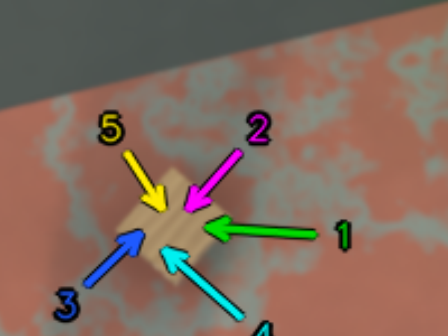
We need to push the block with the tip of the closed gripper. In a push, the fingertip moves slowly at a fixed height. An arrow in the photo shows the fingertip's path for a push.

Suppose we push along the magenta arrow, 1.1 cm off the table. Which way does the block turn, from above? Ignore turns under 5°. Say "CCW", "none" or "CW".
none
